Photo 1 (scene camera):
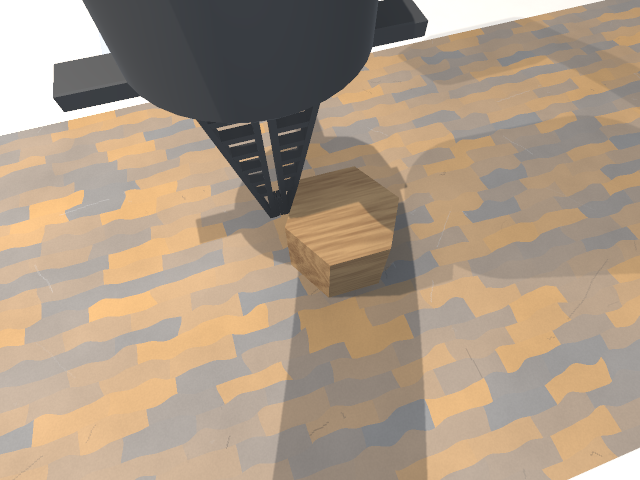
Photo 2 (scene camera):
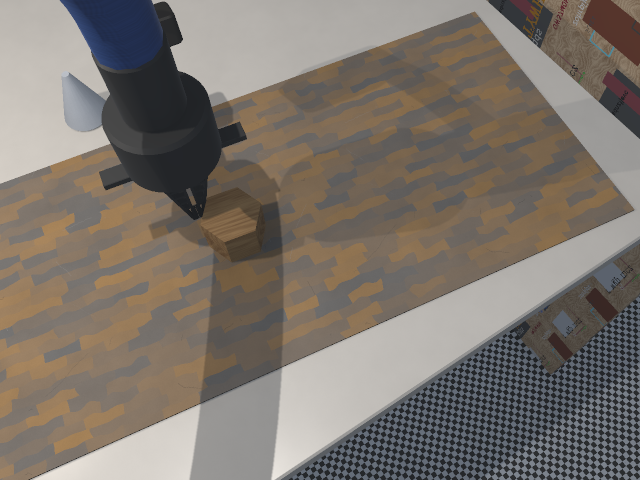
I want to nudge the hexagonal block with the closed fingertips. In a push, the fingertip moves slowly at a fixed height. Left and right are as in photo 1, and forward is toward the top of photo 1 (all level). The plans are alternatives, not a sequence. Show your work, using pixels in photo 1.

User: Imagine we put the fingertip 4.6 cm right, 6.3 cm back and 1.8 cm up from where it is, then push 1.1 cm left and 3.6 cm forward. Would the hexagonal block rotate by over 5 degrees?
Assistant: Center of mass: (341, 233)
Path: (380, 319) to (350, 240)
The line of the push goes through the center of mass.
That leaves almost no lever to turn it.
Answer: No

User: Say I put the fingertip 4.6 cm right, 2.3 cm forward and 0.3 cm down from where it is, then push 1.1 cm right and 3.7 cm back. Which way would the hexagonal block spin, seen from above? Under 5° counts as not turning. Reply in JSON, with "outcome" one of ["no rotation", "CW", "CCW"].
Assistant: Center of mass: (341, 233)
Path: (363, 179) to (389, 237)
Looking along the push, its line passes 2.4 cm left of the center of mass.
Pushing on the left turns it clockwise.
Answer: {"outcome": "CW"}

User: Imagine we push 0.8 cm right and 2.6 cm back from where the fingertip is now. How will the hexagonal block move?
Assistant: Center of mass: (341, 233)
Path: (279, 212) to (293, 255)
Looking along the push, its line passes 2.6 cm right of the center of mass.
Pushing on the right turns it counterclockwise.
Answer: It slides, and turns counterclockwise by about 20° (seen from above).

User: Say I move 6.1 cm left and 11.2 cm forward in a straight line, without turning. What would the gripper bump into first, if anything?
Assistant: Path of the gripper's tip: (279, 212) to (197, 70)
Height above the table: 1.6 cm to 1.5 cm
Nothing is in the way.
Answer: Nothing

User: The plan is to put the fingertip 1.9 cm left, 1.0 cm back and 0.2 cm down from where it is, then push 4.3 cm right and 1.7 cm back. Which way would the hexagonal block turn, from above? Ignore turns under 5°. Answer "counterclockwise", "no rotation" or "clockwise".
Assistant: Center of mass: (341, 233)
Path: (243, 229) to (325, 259)
Looking along the push, its line passes 1.4 cm right of the center of mass.
Pushing on the right turns it counterclockwise.
Answer: counterclockwise

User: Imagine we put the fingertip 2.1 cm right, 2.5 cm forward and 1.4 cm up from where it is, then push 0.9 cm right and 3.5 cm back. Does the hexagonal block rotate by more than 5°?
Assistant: Center of mass: (341, 233)
Path: (320, 157) to (337, 214)
Looking along the push, its line passes 0.1 cm right of the center of mass.
That leaves almost no lever to turn it.
Answer: No
